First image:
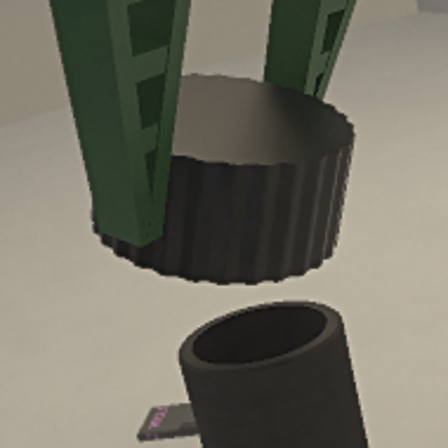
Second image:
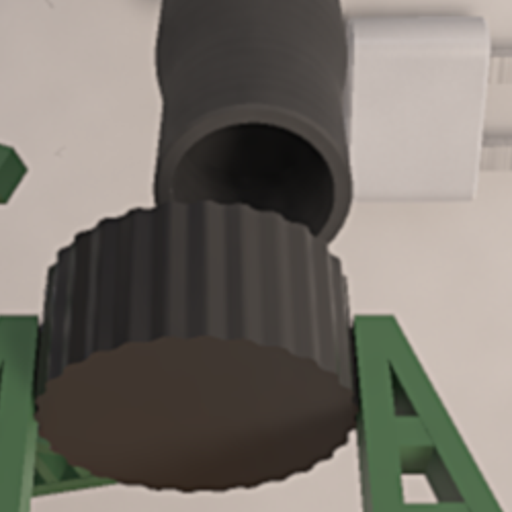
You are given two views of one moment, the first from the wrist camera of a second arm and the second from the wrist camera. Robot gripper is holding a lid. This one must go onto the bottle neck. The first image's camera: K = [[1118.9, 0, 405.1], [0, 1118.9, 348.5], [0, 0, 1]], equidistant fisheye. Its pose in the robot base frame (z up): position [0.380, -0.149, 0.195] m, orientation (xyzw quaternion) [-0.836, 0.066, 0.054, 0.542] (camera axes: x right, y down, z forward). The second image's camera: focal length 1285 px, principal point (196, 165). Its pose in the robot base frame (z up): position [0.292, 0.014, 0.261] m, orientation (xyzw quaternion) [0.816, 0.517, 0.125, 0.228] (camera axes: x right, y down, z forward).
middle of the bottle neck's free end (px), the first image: (259, 333)
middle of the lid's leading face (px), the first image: (214, 225)
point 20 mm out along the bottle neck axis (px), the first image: (225, 186)
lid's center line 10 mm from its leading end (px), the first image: (223, 148)
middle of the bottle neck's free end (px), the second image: (252, 194)
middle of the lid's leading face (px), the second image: (196, 293)
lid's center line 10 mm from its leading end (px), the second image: (196, 382)
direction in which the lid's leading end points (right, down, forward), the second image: [0.00, -0.77, 0.64]
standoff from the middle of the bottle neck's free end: 16.9 mm
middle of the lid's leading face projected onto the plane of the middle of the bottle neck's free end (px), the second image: (201, 202)
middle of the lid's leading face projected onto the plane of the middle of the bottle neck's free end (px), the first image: (244, 352)
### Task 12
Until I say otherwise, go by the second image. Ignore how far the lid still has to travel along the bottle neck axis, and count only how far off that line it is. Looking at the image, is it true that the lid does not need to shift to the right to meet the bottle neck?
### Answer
No
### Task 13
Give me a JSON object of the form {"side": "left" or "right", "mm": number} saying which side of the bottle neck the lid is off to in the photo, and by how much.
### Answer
{"side": "left", "mm": 5.6}
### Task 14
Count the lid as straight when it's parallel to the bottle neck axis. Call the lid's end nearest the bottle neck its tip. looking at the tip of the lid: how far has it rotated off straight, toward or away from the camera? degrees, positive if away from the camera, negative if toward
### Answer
-20°
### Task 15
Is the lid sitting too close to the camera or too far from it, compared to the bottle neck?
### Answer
Too far
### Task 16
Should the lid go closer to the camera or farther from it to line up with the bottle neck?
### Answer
Closer
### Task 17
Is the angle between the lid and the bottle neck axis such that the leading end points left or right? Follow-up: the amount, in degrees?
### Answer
2° left
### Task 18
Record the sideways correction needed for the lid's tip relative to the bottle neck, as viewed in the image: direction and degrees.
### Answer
Right, 2°
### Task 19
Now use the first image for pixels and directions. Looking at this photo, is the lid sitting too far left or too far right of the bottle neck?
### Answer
It's sitting too far left.
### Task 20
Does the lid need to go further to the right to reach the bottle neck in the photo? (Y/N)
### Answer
Y
